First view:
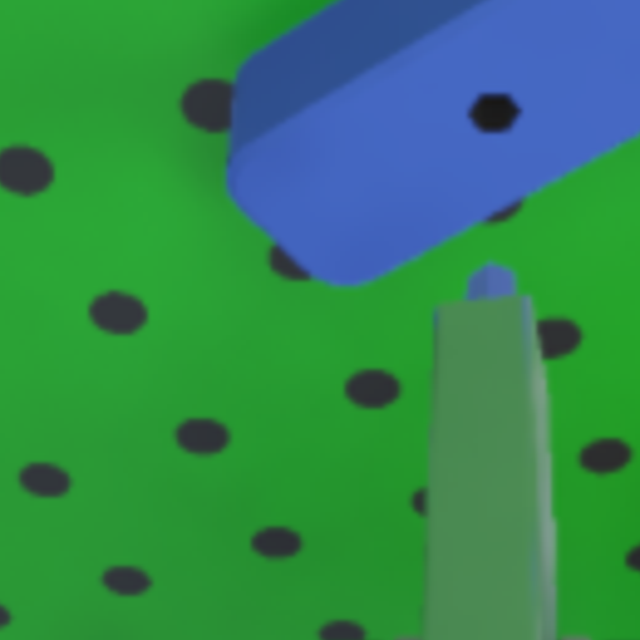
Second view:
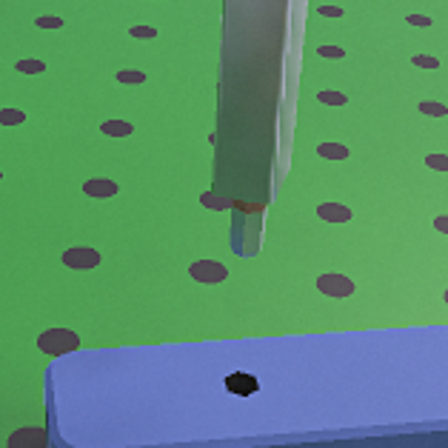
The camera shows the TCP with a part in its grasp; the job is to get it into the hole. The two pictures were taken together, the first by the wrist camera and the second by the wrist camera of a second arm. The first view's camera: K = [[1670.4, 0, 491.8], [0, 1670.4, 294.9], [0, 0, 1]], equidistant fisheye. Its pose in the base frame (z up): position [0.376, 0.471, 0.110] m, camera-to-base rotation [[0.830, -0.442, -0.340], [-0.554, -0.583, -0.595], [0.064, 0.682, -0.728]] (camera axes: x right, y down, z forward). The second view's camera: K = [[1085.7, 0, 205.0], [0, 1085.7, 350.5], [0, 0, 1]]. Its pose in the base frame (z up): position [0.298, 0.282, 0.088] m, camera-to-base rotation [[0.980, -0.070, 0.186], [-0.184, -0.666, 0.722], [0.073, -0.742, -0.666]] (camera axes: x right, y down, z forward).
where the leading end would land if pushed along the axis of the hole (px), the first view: (476, 116)
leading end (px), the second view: (245, 251)
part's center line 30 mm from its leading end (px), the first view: (492, 535)
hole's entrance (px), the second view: (241, 383)
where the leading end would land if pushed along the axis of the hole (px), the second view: (230, 381)
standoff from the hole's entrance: 23 mm
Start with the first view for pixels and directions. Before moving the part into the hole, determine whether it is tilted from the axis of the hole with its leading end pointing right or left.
right
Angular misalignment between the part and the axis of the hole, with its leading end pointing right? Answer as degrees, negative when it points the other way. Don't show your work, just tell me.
3
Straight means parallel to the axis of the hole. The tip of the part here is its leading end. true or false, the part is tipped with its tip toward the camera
false
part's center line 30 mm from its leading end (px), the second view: (265, 17)
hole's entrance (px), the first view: (494, 113)
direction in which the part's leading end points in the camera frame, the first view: [0.00, -0.61, 0.79]
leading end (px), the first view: (492, 278)
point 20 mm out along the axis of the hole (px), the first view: (509, 253)
